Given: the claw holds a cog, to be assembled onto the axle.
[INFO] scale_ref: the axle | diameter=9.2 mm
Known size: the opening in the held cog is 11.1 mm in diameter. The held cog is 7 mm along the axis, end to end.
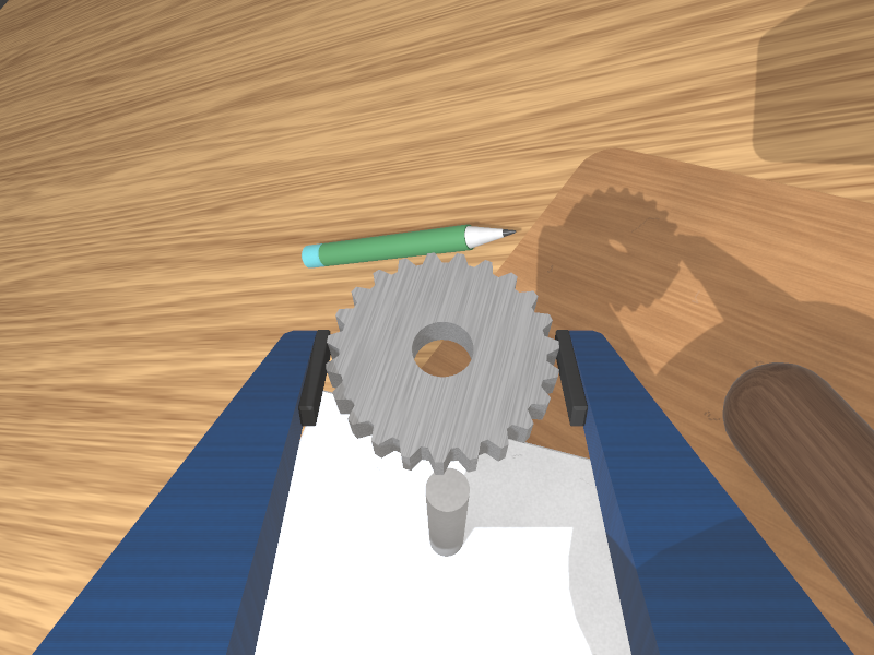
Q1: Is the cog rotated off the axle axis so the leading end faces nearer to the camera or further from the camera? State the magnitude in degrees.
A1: 0.0 deg
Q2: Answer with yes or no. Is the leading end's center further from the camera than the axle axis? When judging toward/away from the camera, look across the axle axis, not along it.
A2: yes
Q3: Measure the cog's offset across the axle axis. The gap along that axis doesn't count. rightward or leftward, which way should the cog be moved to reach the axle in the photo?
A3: rightward
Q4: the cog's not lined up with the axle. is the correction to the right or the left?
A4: to the right
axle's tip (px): (447, 489)
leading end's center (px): (442, 365)
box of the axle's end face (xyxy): [425, 467, 469, 511]
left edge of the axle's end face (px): (425, 489)
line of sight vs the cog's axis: 25.4 deg
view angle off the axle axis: 15.3 deg
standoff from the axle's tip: 24.4 mm
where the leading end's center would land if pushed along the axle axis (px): (442, 413)
